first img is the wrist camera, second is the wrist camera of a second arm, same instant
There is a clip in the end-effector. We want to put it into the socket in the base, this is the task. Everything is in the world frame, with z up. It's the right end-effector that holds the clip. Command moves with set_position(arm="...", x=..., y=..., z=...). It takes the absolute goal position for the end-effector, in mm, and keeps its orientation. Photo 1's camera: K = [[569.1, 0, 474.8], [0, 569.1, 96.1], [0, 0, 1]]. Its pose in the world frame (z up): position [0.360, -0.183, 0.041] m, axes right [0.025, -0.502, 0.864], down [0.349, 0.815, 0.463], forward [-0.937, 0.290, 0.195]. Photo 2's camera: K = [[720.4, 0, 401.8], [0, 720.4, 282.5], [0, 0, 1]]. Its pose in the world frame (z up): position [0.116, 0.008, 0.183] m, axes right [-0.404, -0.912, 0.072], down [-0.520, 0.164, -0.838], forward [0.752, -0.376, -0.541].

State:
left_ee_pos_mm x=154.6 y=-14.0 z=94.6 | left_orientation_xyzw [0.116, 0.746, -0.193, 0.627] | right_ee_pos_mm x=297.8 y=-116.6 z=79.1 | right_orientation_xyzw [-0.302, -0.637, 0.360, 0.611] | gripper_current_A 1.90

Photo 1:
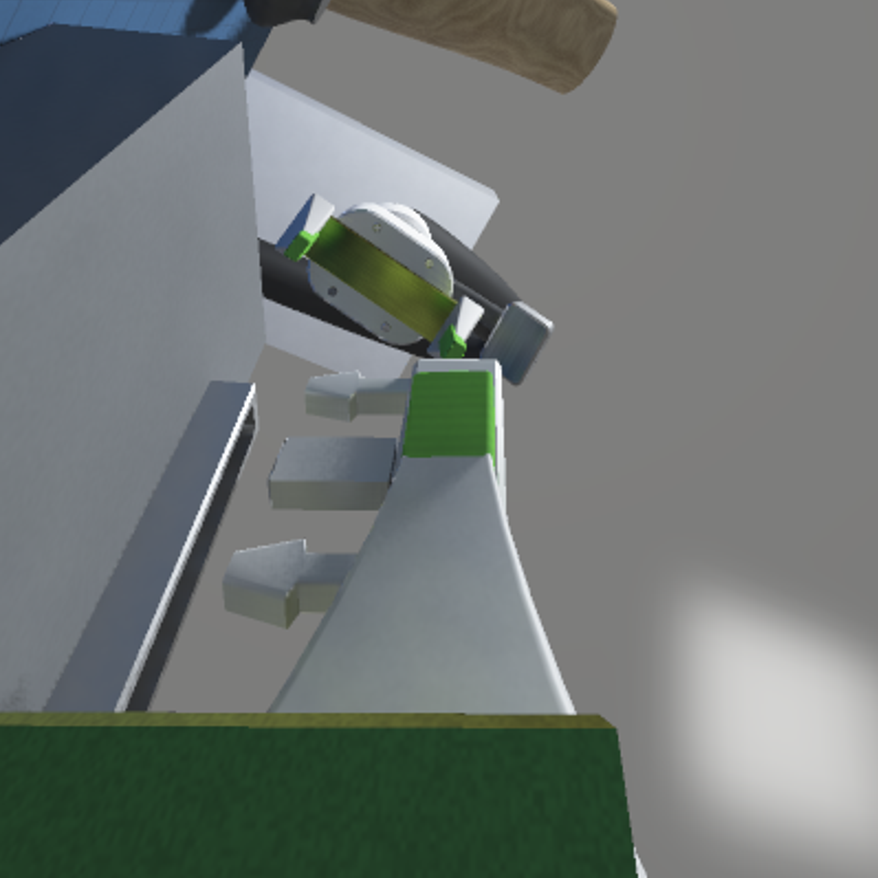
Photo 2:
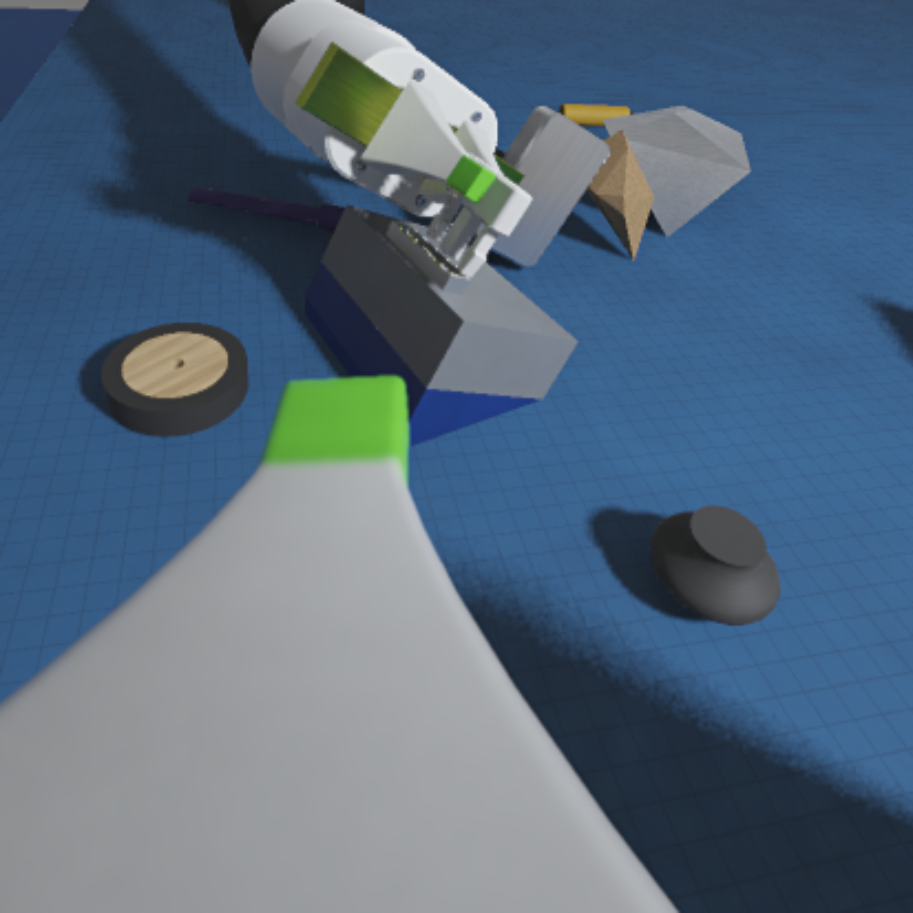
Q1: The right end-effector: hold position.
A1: set_position(arm="right", x=297.8, y=-116.6, z=79.1)
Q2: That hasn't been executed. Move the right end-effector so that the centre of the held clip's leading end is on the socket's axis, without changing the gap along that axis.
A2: set_position(arm="right", x=312.9, y=-119.6, z=77.1)
